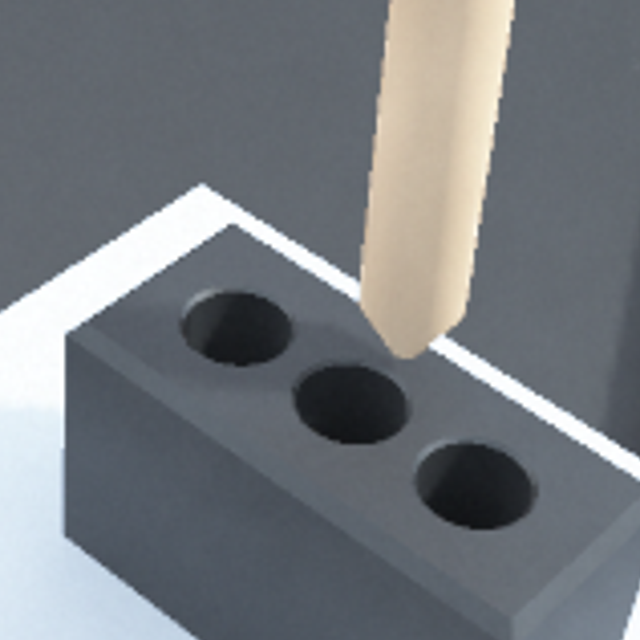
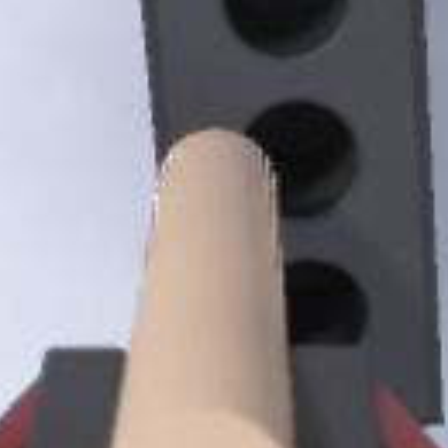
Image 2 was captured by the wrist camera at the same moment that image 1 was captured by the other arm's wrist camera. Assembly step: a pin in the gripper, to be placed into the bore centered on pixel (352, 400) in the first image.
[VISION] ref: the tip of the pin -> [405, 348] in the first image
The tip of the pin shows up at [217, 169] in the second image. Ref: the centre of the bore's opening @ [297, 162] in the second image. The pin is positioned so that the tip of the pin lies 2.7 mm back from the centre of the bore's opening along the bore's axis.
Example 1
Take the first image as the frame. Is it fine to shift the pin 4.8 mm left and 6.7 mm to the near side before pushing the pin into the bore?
Yes. It's already straight, so go ahead.
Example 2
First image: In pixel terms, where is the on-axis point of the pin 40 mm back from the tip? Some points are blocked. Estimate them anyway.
[446, 38]
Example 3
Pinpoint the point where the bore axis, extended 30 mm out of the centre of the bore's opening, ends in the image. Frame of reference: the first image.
[385, 183]
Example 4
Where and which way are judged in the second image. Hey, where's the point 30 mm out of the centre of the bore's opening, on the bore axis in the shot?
[307, 236]
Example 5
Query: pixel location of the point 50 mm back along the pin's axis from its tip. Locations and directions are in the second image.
[208, 339]
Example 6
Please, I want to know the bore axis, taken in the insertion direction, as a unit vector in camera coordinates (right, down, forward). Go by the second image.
[0.00, -0.33, 0.94]
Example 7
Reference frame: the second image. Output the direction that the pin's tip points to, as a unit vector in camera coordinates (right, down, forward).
[0.00, -0.36, 0.93]
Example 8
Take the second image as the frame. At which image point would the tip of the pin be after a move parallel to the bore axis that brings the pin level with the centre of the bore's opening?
[217, 163]
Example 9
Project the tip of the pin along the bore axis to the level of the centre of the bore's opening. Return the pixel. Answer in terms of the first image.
[402, 366]
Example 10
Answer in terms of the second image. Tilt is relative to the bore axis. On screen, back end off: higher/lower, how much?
Lower, 2°
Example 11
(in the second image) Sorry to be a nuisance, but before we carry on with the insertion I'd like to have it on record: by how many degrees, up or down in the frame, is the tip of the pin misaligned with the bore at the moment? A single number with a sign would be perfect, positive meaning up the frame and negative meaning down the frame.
+2°
